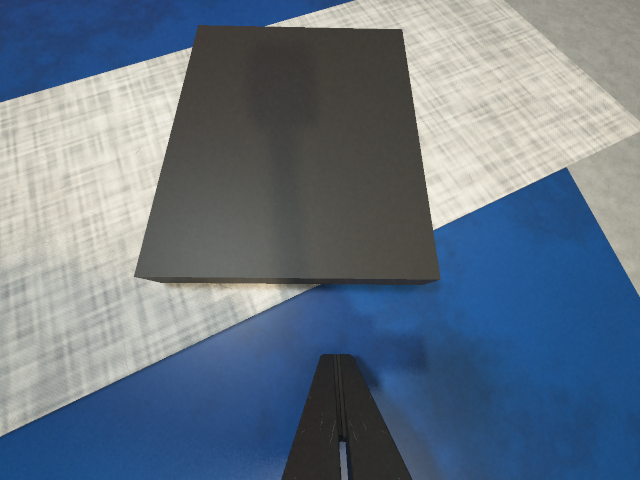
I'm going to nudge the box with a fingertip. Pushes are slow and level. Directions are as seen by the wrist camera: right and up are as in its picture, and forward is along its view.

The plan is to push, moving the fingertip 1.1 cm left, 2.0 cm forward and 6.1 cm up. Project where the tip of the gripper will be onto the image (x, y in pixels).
[314, 234]

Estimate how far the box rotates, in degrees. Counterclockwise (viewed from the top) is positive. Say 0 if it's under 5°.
0

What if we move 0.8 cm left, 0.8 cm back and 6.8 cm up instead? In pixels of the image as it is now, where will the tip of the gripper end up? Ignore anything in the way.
[320, 216]
